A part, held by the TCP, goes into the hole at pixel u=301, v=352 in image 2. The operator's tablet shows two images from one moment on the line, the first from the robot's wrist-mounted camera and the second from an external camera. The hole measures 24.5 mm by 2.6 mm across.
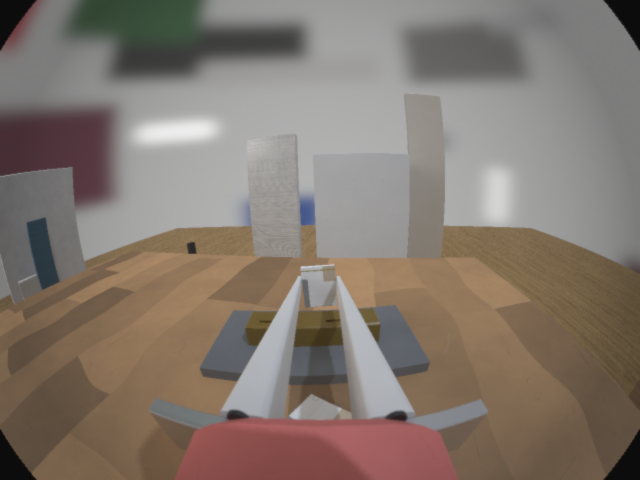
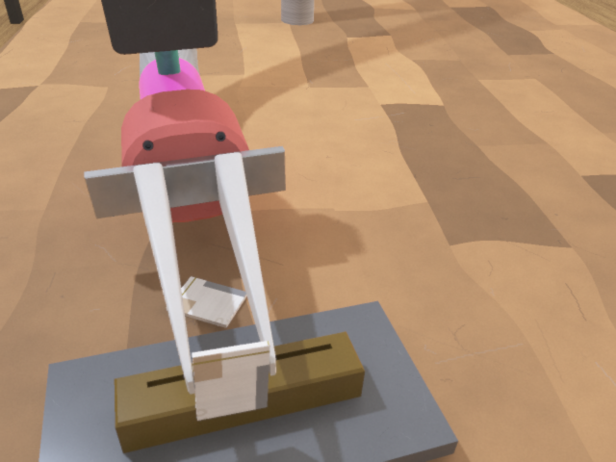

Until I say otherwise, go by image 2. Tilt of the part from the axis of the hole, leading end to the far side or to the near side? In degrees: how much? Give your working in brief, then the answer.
If it were straight, the part would be seen about 35° from end-on
It's seen about 35° from end-on
Its back end leans 35 - 35 = 0°
So: 0°
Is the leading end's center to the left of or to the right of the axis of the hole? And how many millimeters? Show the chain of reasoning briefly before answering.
Leading end at (232, 411), hole at (301, 352)
Gap along the axis ≈ 0.7 mm
Pushed straight in, it lands at (232, 412)
Its miss has a component of 69.8 px left
Scale that way ≈ 2.73 px/mm
Offset = 69.8 / 2.73 = 25.6 mm
So: Left, 25.6 mm
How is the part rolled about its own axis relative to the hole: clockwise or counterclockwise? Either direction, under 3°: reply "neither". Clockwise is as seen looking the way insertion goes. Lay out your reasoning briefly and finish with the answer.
Across its leading end, its midline runs from (197, 418) to (266, 405)
Matched to the hole, that would run from (197, 418) to (266, 404)
So it's rolled about 1° clockwise
So: neither
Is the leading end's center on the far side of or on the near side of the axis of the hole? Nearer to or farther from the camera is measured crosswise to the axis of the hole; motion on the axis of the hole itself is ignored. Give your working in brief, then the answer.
Image 2: leading end at (232, 411), hole at (301, 352)
Image 1: leading end at (321, 305), hole at (276, 321)
Let g be the gap along the axis, d the offset away from image 2's camera, and s the offset to the right in image 2
s ≈ -25.6 mm
In image 2 it looks -21.0 mm out along the axis: 0.65 g + 0.76 d + 0.07 s = -21.0
In image 1 it looks 7.2 mm out along the axis: 0.84 g - 0.49 d + 0.24 s = 7.2
Solving: g = 0.8 mm, d = -25.9 mm
So: Near side
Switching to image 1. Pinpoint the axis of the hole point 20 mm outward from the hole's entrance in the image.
(272, 296)
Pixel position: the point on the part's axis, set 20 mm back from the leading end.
(319, 281)
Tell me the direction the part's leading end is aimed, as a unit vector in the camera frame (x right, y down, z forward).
[0.08, 0.97, 0.24]
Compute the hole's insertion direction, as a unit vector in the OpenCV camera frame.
[0.03, 0.97, 0.24]
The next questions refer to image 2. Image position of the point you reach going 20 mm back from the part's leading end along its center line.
(231, 373)
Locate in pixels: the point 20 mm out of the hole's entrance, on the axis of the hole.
(303, 315)
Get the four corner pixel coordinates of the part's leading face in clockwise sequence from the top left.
(196, 415), (265, 402), (266, 407), (197, 420)
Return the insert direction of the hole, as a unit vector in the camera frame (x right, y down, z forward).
[-0.04, 0.80, 0.60]
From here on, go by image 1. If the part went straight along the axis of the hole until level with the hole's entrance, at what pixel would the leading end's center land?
(321, 306)
